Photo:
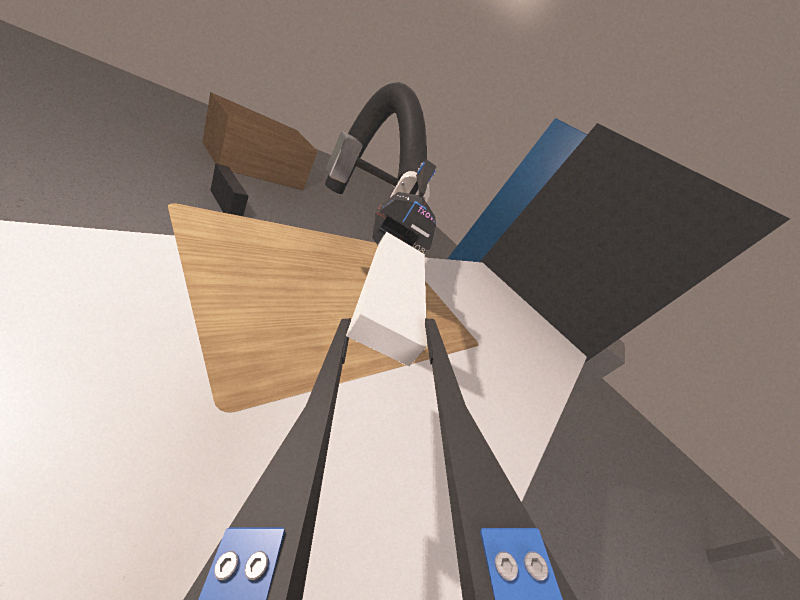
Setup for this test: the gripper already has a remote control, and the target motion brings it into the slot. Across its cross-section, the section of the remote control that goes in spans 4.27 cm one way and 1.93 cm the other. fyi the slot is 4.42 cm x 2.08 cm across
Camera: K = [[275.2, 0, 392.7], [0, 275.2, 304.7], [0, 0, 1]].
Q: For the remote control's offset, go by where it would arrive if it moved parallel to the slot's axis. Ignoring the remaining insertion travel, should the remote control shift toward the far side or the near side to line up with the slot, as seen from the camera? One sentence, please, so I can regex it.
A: It should shift toward the far side.

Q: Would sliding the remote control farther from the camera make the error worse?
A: No

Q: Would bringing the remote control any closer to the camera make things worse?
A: Yes

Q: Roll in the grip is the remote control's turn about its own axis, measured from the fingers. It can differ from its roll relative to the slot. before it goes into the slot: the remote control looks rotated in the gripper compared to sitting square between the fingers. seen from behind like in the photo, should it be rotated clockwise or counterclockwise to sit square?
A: counterclockwise

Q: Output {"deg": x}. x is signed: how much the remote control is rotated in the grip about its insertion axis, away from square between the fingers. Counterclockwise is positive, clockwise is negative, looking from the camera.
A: {"deg": -30}

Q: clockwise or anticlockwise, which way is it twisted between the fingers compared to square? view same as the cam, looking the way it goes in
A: clockwise

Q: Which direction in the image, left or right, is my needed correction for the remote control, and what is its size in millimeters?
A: Left, 5.6 mm
